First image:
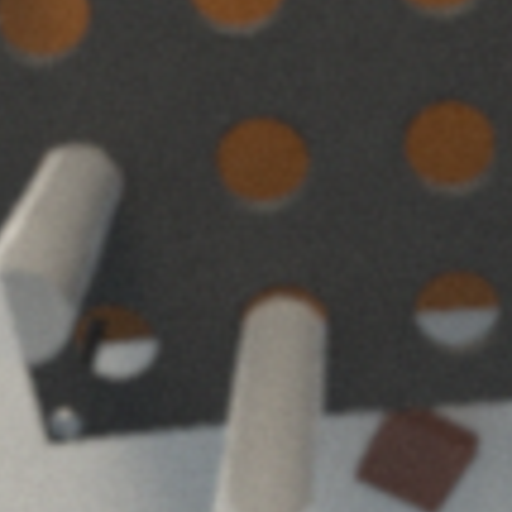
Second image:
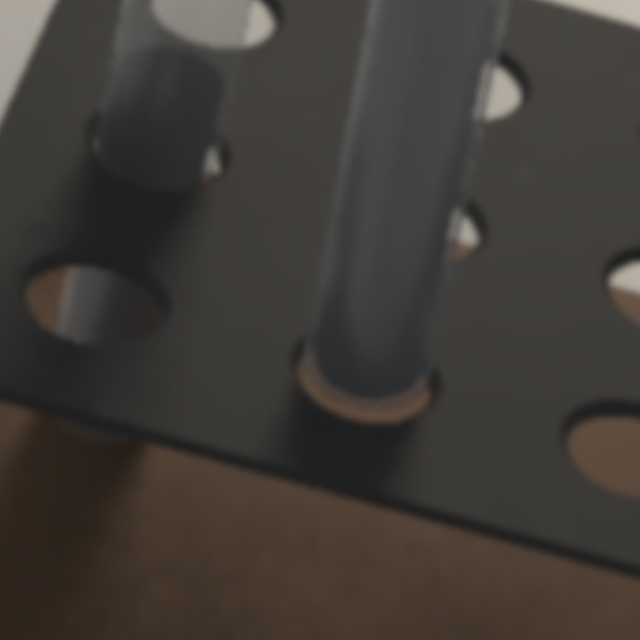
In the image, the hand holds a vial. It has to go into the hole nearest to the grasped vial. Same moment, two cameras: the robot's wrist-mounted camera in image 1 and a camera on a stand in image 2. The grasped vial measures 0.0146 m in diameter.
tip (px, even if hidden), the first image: (284, 332)
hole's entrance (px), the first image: (284, 325)
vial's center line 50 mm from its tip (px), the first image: (269, 487)
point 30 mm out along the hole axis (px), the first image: (284, 410)
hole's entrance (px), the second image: (366, 373)
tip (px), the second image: (364, 375)
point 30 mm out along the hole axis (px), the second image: (419, 166)
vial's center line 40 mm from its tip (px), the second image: (422, 89)
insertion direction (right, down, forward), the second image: [-0.27, 0.75, 0.60]
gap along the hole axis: 0 mm
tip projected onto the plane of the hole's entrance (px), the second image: (364, 378)
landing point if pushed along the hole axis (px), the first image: (284, 331)
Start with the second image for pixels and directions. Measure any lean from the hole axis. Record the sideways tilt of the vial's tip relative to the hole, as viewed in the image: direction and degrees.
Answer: Right, 2°
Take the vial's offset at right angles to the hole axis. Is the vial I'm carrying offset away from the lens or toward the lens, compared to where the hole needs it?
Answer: It's offset toward the lens.
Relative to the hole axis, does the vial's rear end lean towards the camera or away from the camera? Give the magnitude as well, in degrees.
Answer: away, 1 degree
